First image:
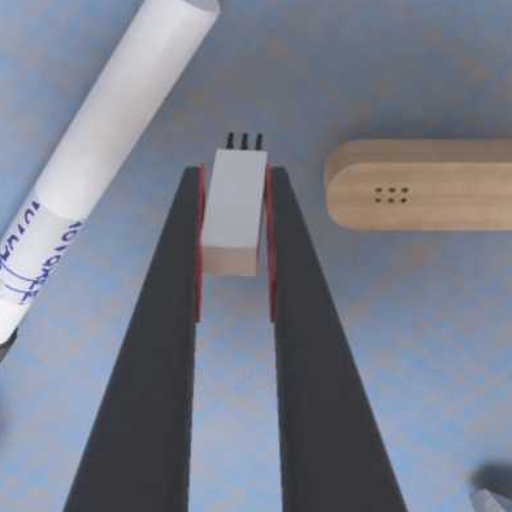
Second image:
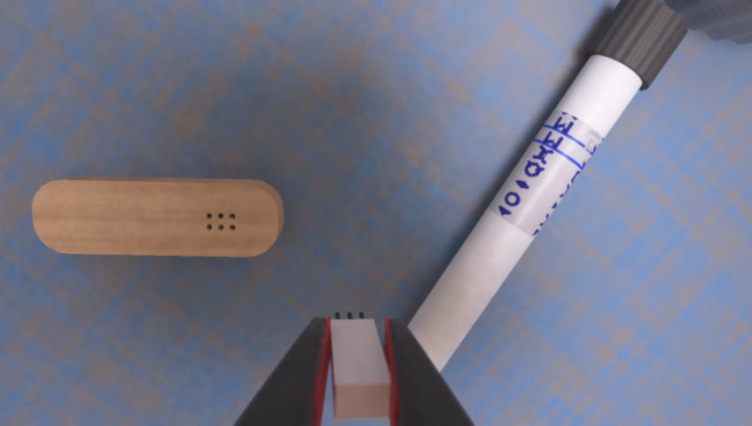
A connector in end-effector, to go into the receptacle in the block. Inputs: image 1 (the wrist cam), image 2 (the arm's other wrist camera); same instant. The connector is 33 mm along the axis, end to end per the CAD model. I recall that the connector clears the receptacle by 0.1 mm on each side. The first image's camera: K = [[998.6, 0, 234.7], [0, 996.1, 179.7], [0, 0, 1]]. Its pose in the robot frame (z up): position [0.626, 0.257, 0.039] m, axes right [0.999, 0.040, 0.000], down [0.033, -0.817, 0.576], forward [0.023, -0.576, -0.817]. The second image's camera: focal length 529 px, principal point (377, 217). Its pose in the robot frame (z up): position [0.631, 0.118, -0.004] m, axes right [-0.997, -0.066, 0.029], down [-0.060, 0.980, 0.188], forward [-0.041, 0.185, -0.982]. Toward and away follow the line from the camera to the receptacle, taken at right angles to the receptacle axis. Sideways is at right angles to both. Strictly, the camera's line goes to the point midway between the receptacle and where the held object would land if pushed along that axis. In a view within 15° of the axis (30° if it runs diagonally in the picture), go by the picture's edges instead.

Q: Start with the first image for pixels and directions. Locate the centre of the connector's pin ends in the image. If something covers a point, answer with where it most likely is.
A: (245, 141)
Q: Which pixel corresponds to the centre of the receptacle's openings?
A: (391, 195)
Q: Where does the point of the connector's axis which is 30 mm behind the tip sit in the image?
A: (230, 247)
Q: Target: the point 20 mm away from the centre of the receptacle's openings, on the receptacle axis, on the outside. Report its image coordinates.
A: (405, 260)
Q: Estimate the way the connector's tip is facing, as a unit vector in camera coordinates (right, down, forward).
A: [0.09, -0.58, 0.81]
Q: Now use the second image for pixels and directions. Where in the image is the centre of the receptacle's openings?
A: (220, 221)
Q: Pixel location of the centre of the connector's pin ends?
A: (349, 319)
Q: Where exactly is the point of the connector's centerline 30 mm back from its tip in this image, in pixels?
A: (361, 390)
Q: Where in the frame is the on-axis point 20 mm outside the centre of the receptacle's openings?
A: (192, 243)
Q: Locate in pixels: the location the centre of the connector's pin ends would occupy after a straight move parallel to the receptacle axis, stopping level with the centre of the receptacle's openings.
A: (350, 304)
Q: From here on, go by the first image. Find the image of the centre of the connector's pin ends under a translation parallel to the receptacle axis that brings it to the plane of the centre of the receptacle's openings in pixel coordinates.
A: (245, 114)
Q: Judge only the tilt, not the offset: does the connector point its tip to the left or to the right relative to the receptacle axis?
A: right
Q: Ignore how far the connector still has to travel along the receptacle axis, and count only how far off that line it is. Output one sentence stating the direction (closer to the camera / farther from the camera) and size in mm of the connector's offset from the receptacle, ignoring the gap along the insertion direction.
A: The connector is 22.9 mm closer to the camera.
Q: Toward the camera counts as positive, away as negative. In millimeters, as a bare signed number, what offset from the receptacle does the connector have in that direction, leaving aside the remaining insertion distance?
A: 22.9
